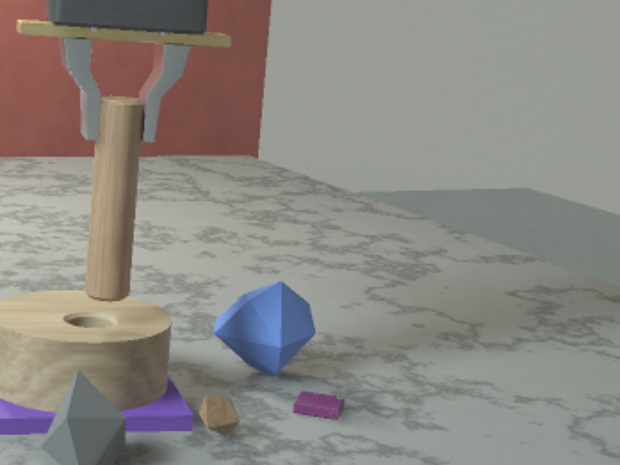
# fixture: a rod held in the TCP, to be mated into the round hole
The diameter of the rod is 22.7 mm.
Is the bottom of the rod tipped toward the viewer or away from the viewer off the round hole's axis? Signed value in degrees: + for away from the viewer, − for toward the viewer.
0

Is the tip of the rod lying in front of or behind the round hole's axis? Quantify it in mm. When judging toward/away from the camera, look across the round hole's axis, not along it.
Can't tell exactly from this view: somewhere between 16.0 mm in front and 3.0 mm in front. A closer look or another angle would help.

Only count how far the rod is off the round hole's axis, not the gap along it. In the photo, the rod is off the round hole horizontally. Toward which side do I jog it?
The left side

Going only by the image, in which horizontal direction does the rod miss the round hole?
Rightward
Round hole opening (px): (90,319)
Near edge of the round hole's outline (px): (90,326)
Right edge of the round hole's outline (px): (114,321)
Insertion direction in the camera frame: [-0.09, 0.99, 0.15]
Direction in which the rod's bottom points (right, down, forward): [-0.09, 0.99, 0.15]
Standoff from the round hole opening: 14.7 mm
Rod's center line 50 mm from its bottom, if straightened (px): (113,200)
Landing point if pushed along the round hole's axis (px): (105,324)
